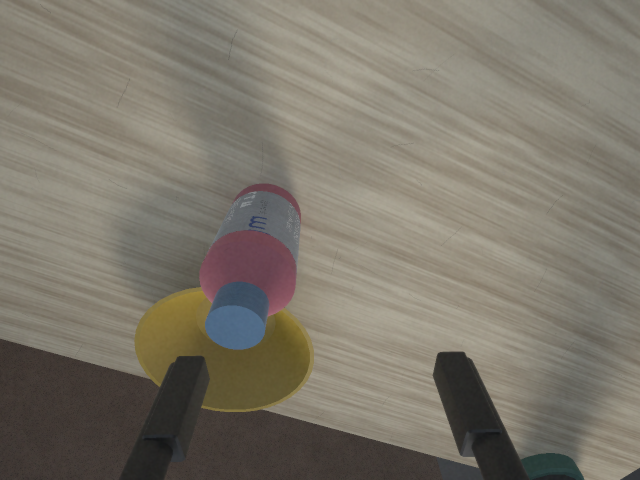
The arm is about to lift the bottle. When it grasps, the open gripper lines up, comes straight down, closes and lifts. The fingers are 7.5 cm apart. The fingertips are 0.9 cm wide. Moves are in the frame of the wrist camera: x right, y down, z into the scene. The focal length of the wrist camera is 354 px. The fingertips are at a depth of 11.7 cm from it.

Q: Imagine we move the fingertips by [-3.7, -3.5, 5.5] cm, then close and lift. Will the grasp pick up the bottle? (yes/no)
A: no
